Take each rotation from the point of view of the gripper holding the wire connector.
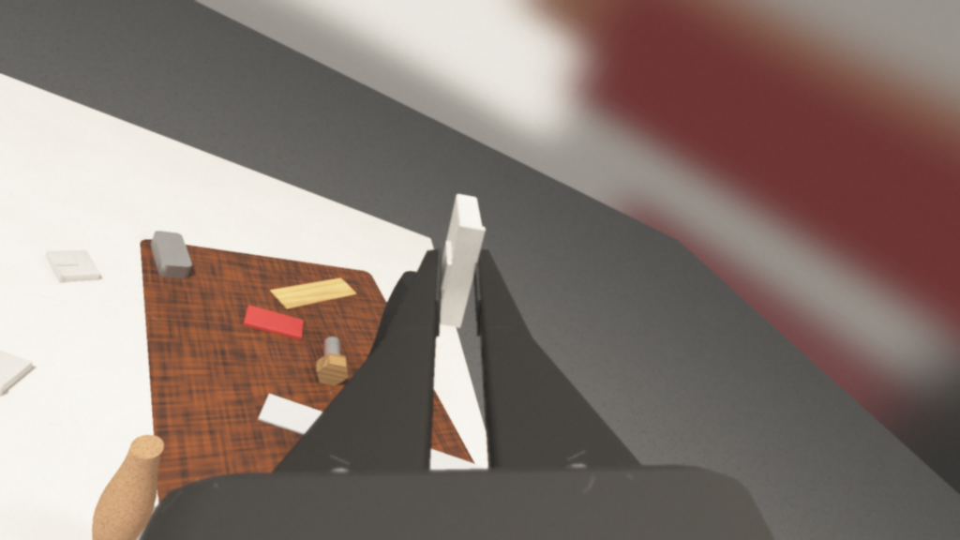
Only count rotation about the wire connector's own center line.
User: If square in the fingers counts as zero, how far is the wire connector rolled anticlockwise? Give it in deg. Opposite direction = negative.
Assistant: -12
